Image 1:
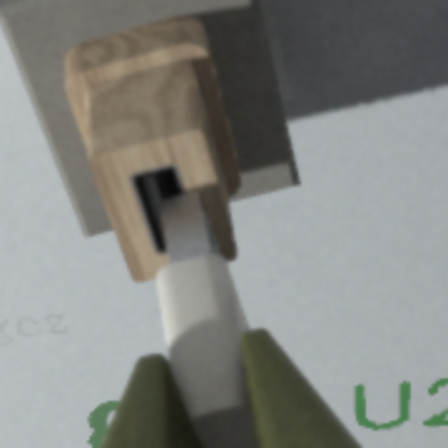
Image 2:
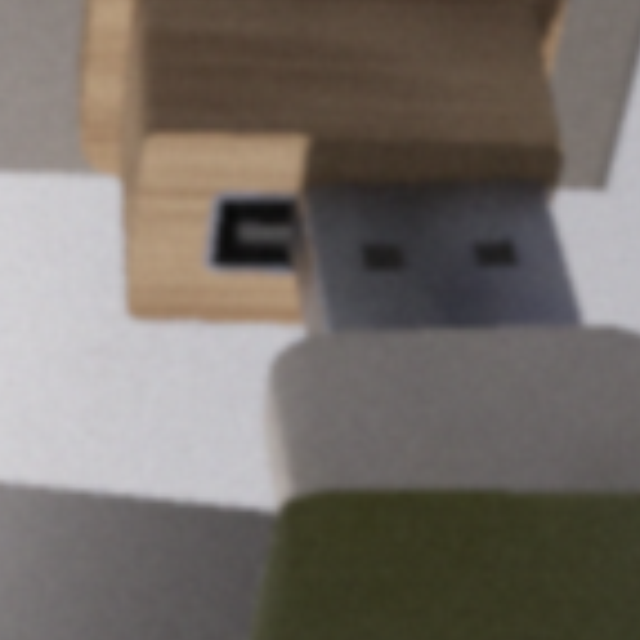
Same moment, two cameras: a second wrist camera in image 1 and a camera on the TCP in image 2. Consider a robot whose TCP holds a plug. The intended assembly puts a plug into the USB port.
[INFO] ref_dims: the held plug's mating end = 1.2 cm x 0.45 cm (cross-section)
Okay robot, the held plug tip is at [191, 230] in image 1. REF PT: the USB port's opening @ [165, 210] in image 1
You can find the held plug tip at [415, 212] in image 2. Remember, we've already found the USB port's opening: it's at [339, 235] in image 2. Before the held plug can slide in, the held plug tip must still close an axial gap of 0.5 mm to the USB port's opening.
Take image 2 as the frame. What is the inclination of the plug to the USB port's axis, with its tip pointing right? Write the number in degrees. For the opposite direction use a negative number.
-3

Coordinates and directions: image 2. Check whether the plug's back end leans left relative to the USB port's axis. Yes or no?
No

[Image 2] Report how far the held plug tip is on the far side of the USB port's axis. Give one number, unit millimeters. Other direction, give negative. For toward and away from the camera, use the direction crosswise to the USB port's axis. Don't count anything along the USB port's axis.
-1.3

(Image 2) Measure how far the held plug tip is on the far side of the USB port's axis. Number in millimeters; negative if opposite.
-1.3

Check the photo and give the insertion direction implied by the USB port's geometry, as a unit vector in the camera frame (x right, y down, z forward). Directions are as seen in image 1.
[0.02, -0.72, 0.69]

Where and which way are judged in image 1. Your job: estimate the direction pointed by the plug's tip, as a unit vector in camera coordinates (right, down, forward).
[-0.02, -0.75, 0.66]

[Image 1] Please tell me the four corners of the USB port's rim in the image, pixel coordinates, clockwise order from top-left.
[131, 175], [174, 165], [198, 243], [158, 253]

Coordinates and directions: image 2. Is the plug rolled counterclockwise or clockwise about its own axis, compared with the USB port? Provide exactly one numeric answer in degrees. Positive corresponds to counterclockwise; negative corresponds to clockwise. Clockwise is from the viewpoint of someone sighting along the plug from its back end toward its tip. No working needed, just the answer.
2

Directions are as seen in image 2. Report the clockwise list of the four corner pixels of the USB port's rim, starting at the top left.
[219, 195], [471, 203], [456, 274], [209, 266]

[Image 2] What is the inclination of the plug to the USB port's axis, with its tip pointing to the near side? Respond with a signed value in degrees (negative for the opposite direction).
-1

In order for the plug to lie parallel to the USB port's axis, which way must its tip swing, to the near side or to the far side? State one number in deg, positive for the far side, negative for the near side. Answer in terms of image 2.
-1

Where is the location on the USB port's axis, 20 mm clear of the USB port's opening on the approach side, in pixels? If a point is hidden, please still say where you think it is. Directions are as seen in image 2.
[375, 538]

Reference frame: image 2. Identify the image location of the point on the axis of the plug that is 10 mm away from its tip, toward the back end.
[448, 353]

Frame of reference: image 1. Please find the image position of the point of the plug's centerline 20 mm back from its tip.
[217, 366]

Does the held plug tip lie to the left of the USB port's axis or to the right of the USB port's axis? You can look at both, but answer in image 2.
Right

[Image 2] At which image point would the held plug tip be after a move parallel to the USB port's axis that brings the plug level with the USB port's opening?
[414, 205]

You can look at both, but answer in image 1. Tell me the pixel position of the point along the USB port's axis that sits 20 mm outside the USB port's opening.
[182, 340]

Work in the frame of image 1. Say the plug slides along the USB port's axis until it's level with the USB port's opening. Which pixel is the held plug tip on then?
[191, 227]

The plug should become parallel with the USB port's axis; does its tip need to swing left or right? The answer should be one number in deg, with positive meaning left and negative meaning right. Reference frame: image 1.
-2
